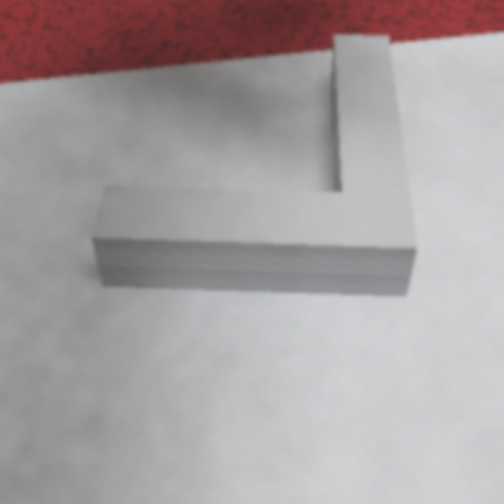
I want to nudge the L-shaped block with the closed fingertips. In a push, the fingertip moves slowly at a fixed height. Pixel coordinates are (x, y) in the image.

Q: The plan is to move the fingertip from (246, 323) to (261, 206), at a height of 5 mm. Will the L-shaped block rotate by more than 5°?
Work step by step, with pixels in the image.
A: In the image, it goes mostly up.
The center of mass is at (310, 185). Projected to the push's height, it's at (309, 201).
The push's line passes left of the center of mass.
Pushing up, left of the center of mass, turns it clockwise.
Answer: Yes.
